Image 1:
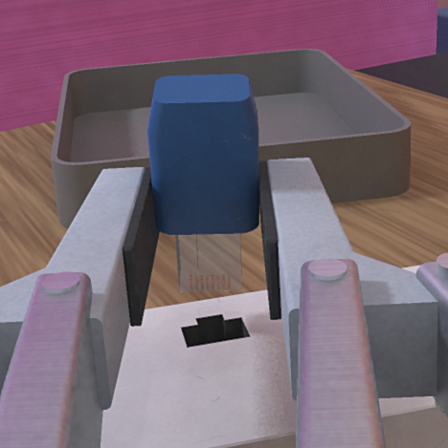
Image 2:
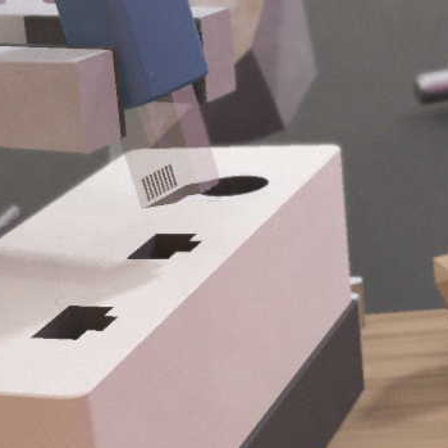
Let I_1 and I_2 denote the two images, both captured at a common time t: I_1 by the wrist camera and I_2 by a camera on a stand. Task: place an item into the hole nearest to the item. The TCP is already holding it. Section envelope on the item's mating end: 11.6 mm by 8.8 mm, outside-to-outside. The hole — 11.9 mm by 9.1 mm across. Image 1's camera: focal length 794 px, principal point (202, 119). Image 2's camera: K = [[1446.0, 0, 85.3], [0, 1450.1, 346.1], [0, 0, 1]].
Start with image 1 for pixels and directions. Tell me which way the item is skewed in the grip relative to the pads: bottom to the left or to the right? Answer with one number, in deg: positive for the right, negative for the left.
-2
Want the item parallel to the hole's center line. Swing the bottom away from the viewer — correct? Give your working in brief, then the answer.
If it were straight, the item would be seen about 61° from end-on
It's seen about 49° from end-on
Its upper end leans 61 - 49 = 12° toward the viewer, so its bottom points away from the viewer
So: no
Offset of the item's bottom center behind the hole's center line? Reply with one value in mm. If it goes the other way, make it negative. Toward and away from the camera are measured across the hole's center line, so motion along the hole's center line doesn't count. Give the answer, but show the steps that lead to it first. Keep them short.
Image 1: bottom at (210, 279), hole at (215, 332)
Image 2: bottom at (181, 193), hole at (161, 246)
Let g be the gap along the axis, d the offset away from image 1's camera, and s the offset to the right in image 1
s ≈ -0.1 mm
In image 1 it looks 9.5 mm out along the axis: 0.84 g + 0.54 d = 9.5
In image 2 it looks 3.8 mm across the axis (right is positive): 0.82 d - 0.57 s = 3.8
Solving: g = 8.4 mm, d = 4.6 mm
So: 4.6
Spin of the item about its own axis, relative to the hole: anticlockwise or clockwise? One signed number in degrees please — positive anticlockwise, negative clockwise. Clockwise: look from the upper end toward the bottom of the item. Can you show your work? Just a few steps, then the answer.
Across its bottom, its midline runs from (180, 280) to (241, 279)
Matched to the hole, that would run from (180, 285) to (240, 274)
So it's rolled about 13° clockwise
So: -13
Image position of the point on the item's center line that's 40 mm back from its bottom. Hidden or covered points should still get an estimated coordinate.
(201, 92)
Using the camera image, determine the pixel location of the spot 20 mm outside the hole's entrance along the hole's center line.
(208, 235)
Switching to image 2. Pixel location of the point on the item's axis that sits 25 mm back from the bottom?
(130, 28)
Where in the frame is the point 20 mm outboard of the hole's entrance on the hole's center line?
(145, 116)
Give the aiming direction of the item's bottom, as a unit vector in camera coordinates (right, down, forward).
[0.31, 0.92, 0.25]
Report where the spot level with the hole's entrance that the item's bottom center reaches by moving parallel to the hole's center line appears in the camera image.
(187, 247)
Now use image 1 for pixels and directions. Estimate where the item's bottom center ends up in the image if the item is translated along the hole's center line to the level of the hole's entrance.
(213, 318)
